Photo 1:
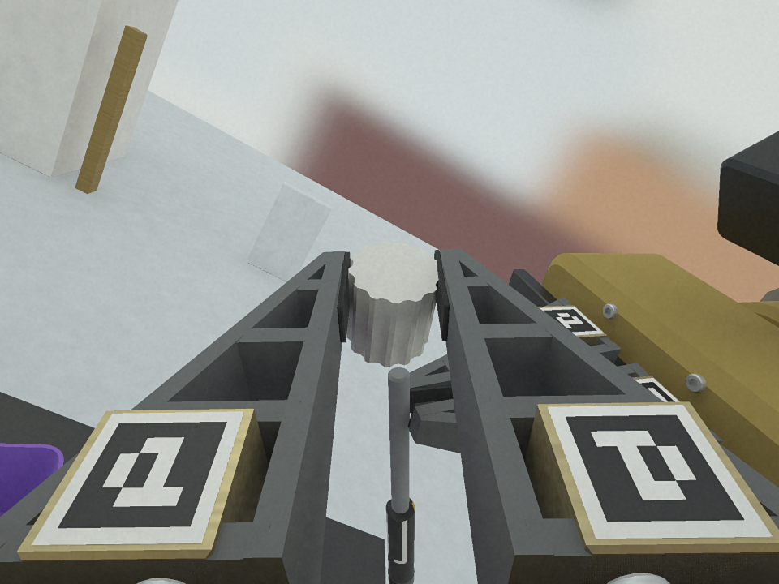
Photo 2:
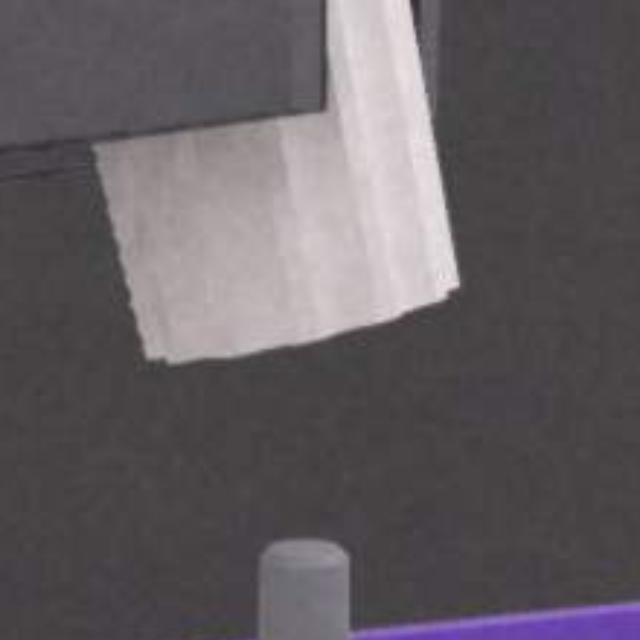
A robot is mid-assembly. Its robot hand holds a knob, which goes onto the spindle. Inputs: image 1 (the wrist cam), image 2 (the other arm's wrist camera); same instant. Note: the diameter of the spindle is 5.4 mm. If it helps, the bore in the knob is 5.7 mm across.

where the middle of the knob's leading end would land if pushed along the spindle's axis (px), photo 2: (302, 537)
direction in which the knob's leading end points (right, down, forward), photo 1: [-0.08, 0.70, 0.71]
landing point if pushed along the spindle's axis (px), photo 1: (388, 375)
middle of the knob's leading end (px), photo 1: (387, 334)
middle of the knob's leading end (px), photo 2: (301, 319)

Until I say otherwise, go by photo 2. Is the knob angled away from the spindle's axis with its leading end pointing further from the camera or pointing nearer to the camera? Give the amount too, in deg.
further, 2.6°

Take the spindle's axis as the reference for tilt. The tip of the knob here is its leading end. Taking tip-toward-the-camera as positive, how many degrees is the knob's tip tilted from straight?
-2.6 degrees
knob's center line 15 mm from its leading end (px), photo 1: (393, 286)

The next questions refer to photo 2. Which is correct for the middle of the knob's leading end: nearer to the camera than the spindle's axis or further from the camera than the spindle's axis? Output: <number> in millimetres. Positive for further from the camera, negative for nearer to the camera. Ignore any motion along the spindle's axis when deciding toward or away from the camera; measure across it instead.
2.6

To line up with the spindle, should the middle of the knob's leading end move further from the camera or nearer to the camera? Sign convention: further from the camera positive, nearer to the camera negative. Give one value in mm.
-2.6
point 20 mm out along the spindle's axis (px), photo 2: (301, 183)
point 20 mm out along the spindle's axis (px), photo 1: (397, 305)
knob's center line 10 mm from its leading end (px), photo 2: (262, 136)
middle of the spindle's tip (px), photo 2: (303, 546)

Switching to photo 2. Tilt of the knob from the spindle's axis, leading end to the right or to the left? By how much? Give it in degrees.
right, 12.0°
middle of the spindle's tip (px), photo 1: (398, 372)

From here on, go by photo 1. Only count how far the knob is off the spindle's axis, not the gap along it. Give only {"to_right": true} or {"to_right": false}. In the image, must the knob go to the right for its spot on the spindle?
{"to_right": true}
